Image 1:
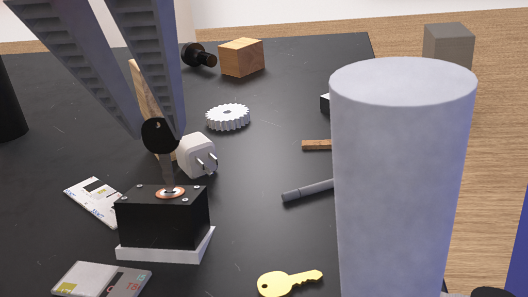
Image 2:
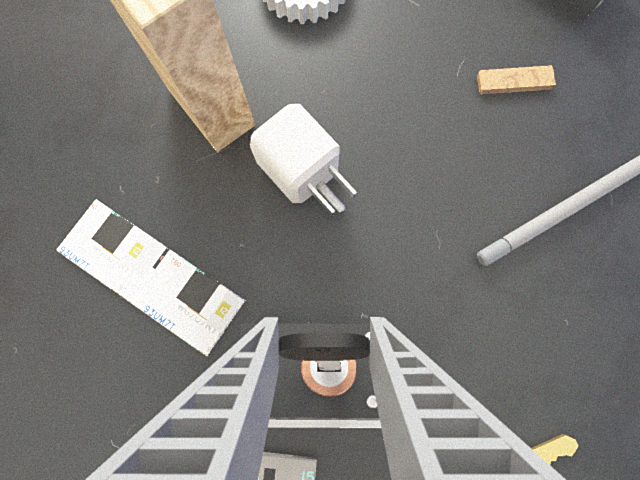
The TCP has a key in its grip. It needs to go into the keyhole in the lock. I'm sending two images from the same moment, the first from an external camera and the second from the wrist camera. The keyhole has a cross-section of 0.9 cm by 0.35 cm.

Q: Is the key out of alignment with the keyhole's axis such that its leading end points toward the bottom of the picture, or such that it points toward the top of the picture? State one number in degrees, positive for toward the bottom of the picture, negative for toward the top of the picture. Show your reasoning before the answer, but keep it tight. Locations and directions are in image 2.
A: Leading end at (329, 366)
50 mm back along its center line: (323, 342)
If it were straight, that would be at (331, 342)
The difference has a component of 0.6 px toward the bottom of the picture
At about 3.72 px/mm, that's 0.6 / 3.72 = 0.2 mm
Its back end leans asin(0.2 / 50) = 0° that way
Answer: 0

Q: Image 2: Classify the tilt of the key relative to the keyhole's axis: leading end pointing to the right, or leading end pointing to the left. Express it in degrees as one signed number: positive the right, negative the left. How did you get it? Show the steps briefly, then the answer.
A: Leading end at (329, 366)
50 mm back along its center line: (323, 342)
If it were straight, that would be at (331, 342)
The difference has a component of 8.1 px to the left
At about 3.68 px/mm, that's 8.1 / 3.68 = 2.2 mm
Its back end leans asin(2.2 / 50) = 3° that way, so its leading end points to the right
Answer: 3
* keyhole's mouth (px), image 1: (170, 191)
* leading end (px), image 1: (170, 191)
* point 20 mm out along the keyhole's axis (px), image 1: (166, 165)
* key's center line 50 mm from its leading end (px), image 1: (158, 123)
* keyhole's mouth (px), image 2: (329, 366)
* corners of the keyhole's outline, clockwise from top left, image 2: (317, 362), (341, 362), (341, 371), (317, 371)
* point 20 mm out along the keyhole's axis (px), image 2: (329, 358)
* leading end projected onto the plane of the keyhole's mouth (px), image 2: (329, 366)
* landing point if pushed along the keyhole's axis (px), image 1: (170, 191)
